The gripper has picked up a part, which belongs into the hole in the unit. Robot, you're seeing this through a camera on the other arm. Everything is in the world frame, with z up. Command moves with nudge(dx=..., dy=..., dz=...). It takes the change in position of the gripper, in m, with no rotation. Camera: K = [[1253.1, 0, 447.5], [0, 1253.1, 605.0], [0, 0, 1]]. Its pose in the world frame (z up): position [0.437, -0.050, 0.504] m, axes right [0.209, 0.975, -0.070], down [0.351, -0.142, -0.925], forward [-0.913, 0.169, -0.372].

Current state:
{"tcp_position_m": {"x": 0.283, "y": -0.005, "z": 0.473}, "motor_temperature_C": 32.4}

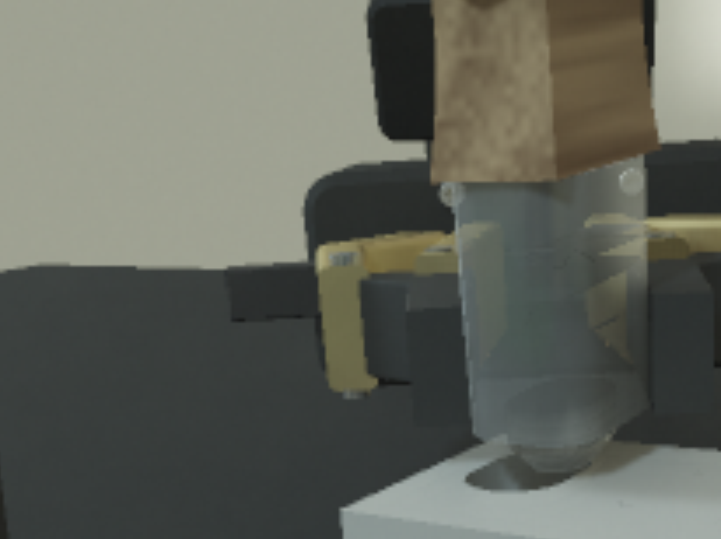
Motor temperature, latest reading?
32.4 C
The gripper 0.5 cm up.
nudge(dx=0.000, dy=0.000, dz=0.005)
